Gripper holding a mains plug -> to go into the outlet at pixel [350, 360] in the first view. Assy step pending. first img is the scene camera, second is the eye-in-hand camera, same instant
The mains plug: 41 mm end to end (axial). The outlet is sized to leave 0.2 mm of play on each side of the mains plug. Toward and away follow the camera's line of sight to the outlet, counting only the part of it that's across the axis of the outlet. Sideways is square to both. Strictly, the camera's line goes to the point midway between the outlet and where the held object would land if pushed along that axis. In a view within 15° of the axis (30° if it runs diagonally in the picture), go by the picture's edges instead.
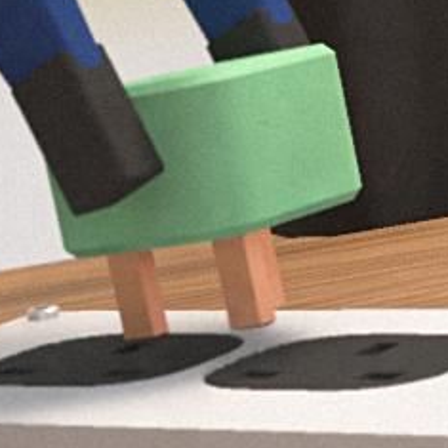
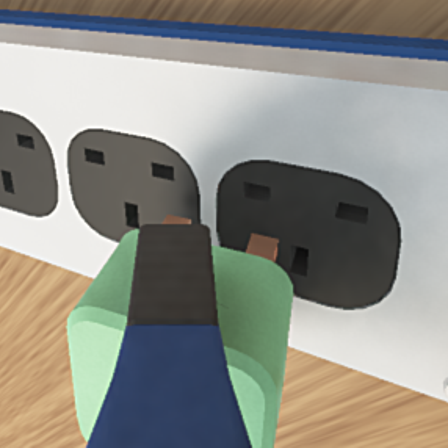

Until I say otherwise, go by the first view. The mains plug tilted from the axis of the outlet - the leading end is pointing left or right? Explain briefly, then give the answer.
Leading end at (235, 319)
30 mm back along its center line: (196, 138)
If it were straight, that would be at (210, 137)
The difference has a component of 14.5 px left
At about 6.22 px/mm, that's 14.5 / 6.22 = 2.3 mm
Its rear end leans asin(2.3 / 30) = 4° that way, so its leading end points right
=> Right

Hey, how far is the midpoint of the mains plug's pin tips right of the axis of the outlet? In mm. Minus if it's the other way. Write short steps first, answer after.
Leading end at (235, 319), outlet at (350, 360)
Gap along the axis ≈ 4.1 mm
Pushed straight in, it lands at (238, 343)
Its miss has a component of 109.4 px left
Scale that way ≈ 6.3 px/mm
Offset = 109.4 / 6.3 = 17.4 mm
=> -17.4

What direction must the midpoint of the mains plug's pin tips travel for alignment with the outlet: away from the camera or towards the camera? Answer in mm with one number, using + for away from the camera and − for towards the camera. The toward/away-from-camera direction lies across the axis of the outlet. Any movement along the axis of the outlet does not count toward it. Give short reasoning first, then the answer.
The first view: leading end at (235, 319), outlet at (350, 360)
The second view: leading end at (219, 261), outlet at (129, 193)
Let g be the gap along the axis, d the offset away from the first view's camera, and s the offset to the right in the first view
s ≈ -17.4 mm
In the first view it looks 9.0 mm out along the axis: 0.98 g + 0.2 d = 9.0
In the second view it looks 28.9 mm across the axis (right is positive): 0.96 d - 0.27 s = 28.9
Solving: g = 4.0 mm, d = 25.2 mm
=> -25.2

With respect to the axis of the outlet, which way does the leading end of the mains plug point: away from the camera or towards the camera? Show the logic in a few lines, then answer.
If it were straight, the mains plug would be seen about 80° from end-on
It's seen about 83° from end-on
Its rear end leans 83 - 80 = 3° away from the camera, so its leading end points towards the camera
=> Towards
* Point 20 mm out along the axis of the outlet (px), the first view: (335, 233)
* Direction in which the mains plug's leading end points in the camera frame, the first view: [0.20, 0.97, 0.17]
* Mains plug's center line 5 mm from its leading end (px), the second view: (214, 275)
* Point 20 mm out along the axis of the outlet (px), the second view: (88, 236)
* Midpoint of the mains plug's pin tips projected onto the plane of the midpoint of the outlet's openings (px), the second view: (225, 251)
